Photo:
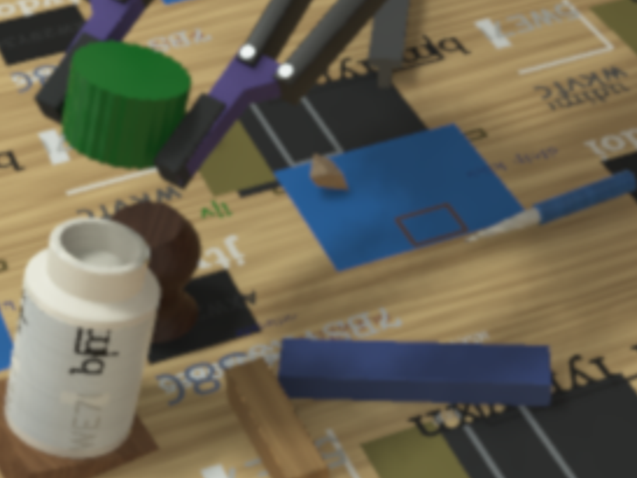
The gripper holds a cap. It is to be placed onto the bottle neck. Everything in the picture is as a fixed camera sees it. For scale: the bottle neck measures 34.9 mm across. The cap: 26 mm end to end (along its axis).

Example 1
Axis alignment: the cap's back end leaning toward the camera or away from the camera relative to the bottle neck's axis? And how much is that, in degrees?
0 degrees
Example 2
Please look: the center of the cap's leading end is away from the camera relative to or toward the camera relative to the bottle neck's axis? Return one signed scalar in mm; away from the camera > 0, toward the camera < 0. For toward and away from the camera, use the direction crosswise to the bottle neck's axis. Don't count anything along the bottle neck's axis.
0.0
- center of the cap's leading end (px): (119, 138)
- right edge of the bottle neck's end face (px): (147, 253)
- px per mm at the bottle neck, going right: 2.9
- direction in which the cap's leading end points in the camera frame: [-0.24, 0.77, 0.59]
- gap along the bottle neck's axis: 42.5 mm
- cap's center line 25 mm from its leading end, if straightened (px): (132, 71)
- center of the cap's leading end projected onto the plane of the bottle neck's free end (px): (100, 244)
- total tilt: 0 degrees
